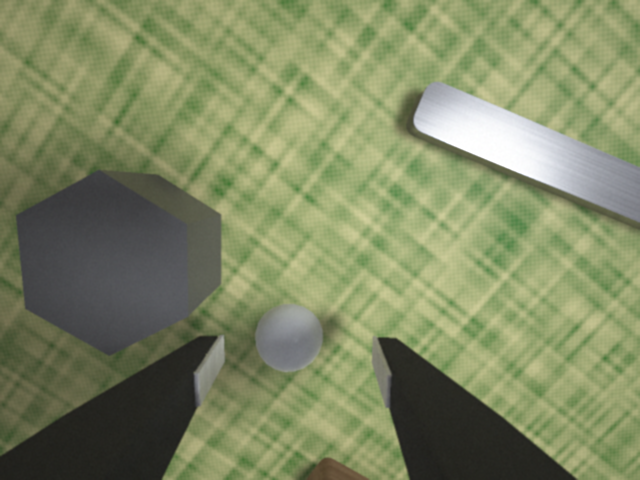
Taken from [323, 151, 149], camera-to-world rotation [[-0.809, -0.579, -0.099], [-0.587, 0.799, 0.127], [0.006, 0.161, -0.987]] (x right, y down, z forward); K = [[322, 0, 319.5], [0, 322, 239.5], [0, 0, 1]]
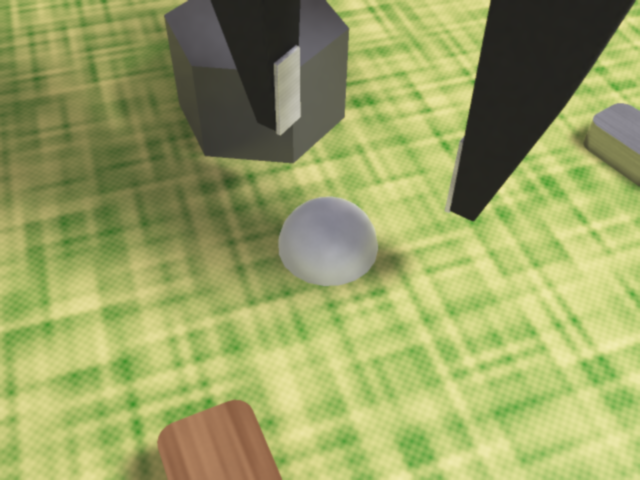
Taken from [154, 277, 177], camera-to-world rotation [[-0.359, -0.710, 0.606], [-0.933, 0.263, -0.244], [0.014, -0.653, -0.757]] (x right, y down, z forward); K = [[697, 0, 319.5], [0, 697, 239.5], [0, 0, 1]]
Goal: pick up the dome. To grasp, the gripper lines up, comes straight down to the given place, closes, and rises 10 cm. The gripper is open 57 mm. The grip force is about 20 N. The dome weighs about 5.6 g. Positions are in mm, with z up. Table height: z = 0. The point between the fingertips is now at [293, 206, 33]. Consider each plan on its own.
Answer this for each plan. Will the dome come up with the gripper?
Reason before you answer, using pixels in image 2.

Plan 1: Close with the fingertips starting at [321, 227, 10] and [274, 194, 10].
Open fingertips: [273, 173] and [420, 245]
Their height above the table: 10 mm
Way in: clear.
The fingers overlap it by 6 mm from their tips.
They meet a corner or a slope.
That's too steep for friction to hold.
Answer: No.

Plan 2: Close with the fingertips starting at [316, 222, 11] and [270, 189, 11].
Open fingertips: [291, 177] and [441, 249]
Their height above the table: 11 mm
Way in: clear.
The fingers overlap it by 4 mm from their tips.
They meet a corner or a slope.
That's too steep for friction to hold.
Answer: No.
